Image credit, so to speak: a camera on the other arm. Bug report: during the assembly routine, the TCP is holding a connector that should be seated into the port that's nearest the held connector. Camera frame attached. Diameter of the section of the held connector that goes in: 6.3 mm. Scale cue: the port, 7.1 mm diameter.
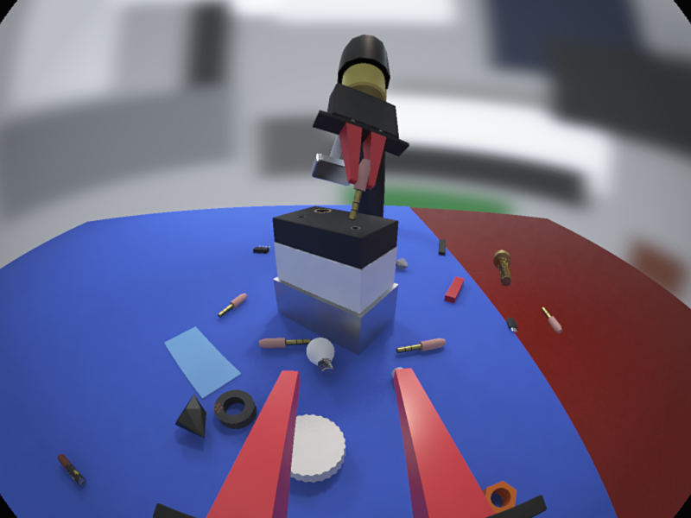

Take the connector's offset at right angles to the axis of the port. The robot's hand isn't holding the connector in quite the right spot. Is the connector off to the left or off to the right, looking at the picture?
It's off to the left.
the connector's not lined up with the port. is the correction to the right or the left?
to the right
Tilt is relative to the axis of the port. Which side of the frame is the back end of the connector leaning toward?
Right
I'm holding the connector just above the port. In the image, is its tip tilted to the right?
No
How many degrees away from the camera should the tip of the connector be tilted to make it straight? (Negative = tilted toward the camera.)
15°
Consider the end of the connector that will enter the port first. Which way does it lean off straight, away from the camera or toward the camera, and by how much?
Toward the camera, 15°
